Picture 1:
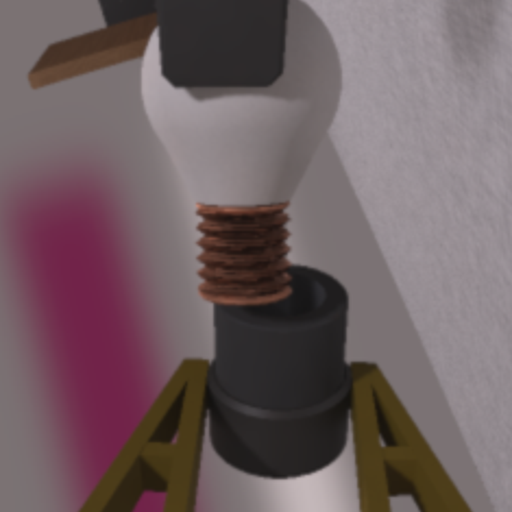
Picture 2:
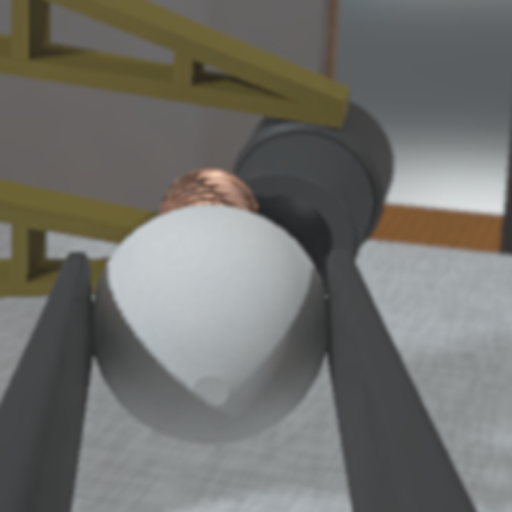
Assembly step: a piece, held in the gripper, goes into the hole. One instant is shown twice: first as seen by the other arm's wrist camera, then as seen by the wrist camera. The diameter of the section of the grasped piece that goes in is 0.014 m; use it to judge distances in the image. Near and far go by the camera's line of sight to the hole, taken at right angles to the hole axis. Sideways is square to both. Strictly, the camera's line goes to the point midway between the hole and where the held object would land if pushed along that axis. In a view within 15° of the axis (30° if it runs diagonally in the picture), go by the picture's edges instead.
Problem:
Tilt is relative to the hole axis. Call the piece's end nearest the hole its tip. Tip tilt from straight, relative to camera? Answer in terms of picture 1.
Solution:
15.9° toward the camera.

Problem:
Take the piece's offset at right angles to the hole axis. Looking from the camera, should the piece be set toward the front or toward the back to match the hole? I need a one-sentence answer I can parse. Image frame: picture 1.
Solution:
It should be set toward the back.

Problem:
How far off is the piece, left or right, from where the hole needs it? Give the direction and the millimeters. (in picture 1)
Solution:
5.6 mm left

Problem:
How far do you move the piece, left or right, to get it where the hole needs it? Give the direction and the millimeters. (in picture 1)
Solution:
5.6 mm right
